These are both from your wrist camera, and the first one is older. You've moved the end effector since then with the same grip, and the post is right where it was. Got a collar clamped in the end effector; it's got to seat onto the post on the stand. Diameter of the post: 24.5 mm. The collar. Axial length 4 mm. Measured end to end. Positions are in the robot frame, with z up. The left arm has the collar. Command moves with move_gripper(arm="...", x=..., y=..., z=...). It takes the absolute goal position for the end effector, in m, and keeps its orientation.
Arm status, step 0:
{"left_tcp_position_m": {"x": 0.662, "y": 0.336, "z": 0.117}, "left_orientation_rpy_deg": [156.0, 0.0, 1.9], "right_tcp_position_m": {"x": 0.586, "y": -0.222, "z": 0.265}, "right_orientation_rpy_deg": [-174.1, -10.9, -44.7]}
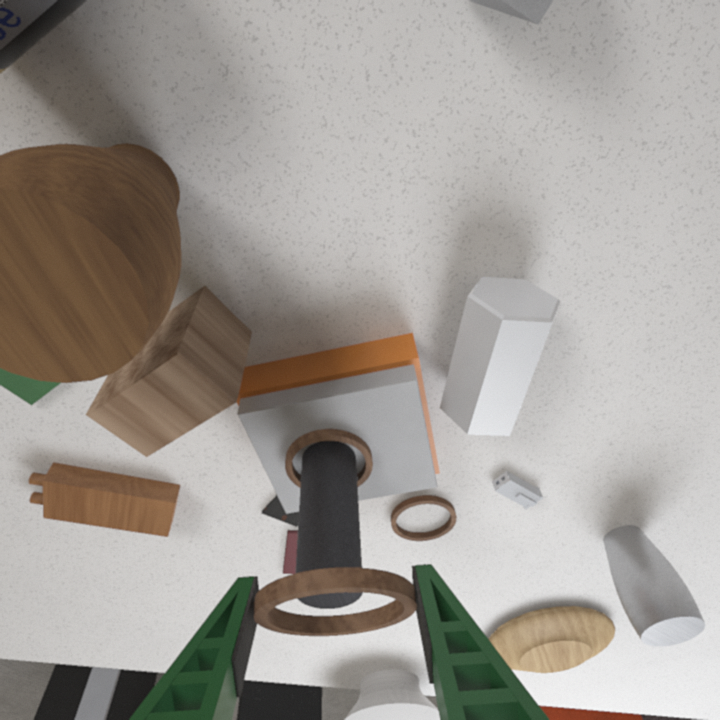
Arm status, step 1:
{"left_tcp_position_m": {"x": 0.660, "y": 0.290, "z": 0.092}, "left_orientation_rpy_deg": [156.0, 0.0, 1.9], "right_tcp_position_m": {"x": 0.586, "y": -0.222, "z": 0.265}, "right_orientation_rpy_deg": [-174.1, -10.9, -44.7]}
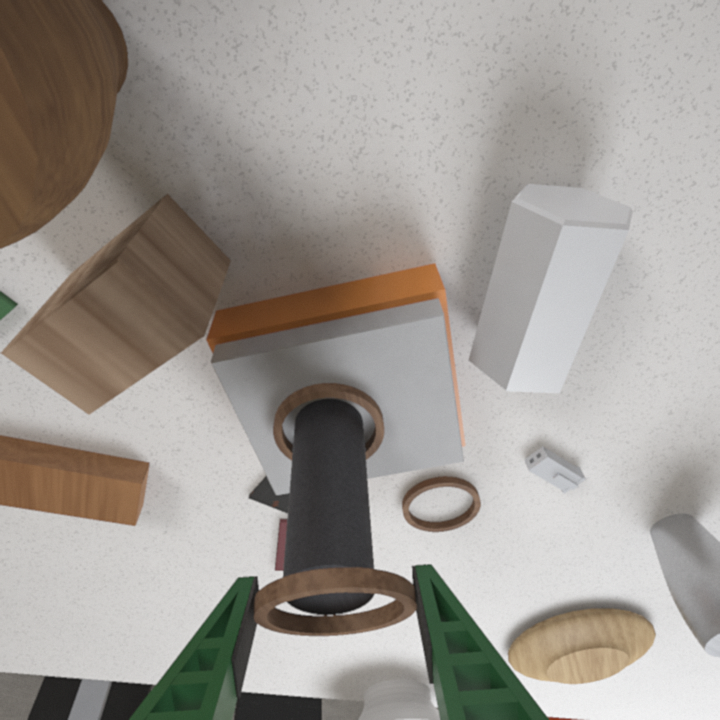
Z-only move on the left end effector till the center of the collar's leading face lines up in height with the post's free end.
move_gripper(arm="left", x=0.660, y=0.290, z=0.088)
